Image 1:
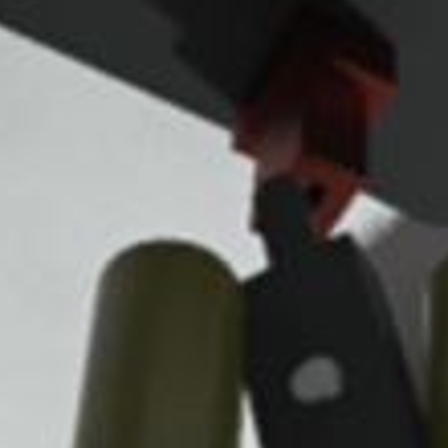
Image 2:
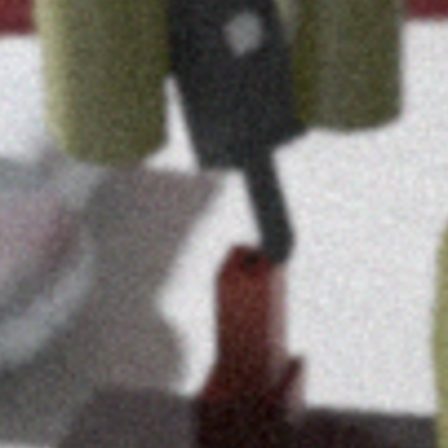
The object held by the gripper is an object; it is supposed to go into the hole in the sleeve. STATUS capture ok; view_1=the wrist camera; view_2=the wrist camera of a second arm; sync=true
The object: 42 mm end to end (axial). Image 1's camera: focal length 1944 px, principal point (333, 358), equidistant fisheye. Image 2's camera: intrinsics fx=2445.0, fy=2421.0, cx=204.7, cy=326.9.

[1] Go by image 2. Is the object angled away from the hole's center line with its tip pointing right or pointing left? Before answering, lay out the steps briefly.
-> Tip at (284, 263)
30 mm back along its center line: (217, 17)
If it were straight, that would be at (285, 13)
The difference has a component of 67.8 px left
At about 9.1 px/mm, that's 67.8 / 9.1 = 7.5 mm
Its back end leans asin(7.5 / 30) = 14° that way, so its tip points right
Final answer: Right
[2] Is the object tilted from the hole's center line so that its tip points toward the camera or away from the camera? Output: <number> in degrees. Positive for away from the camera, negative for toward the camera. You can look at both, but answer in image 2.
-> -3
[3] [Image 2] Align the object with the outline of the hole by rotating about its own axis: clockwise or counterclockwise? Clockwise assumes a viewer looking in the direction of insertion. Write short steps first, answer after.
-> Across its tip, its midline runs from (276, 268) to (292, 259)
Matched to the hole, that would run from (282, 267) to (286, 259)
So it's rolled about 37° clockwise
Final answer: Counterclockwise
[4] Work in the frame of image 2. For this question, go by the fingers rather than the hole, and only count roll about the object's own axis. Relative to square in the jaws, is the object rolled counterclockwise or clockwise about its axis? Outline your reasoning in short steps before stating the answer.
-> Across its tip, its midline runs from (276, 268) to (292, 259)
Square in the fingers, that would run from (274, 267) to (294, 260)
So it's rolled about 24° counterclockwise
Final answer: Counterclockwise
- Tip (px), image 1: (273, 178)
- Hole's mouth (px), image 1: (307, 205)
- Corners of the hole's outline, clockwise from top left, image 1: (312, 179), (330, 188), (302, 230), (284, 222)
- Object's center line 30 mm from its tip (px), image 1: (340, 424)
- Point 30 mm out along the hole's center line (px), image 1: (294, 421)
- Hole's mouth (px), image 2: (251, 259)
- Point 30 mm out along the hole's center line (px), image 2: (250, 11)
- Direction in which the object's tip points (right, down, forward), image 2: [0.26, 0.90, 0.34]
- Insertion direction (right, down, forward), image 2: [0.01, 0.91, 0.41]
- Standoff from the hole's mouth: 0.4 mm
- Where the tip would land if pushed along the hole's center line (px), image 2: (284, 266)
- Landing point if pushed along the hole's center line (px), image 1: (273, 175)
